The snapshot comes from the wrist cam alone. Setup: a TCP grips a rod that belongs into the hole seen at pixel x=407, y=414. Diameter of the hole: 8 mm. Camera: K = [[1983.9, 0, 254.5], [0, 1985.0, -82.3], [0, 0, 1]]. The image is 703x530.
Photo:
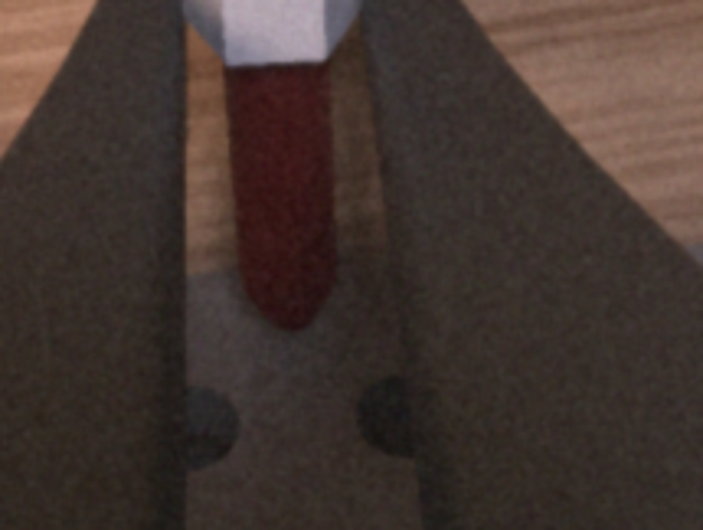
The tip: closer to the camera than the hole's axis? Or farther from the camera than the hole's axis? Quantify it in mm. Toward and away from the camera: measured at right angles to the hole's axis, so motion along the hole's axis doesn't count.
farther, 8.9 mm

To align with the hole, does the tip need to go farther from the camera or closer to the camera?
closer

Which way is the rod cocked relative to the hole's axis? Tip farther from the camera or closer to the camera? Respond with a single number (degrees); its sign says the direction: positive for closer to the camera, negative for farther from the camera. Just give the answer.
-2

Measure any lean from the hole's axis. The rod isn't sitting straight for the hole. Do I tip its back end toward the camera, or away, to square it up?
Away

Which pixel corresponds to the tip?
(290, 311)

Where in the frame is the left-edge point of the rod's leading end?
(264, 311)

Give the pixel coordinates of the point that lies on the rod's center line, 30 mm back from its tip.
(274, 37)

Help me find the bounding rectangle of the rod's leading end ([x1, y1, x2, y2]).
[265, 290, 316, 331]

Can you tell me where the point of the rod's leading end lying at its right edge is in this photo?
(316, 310)

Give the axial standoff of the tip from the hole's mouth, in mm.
2.0 mm

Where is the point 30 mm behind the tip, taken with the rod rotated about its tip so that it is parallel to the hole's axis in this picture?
(273, 26)

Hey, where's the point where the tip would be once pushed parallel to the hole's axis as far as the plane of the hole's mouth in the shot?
(291, 328)

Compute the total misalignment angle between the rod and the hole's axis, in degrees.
2 degrees
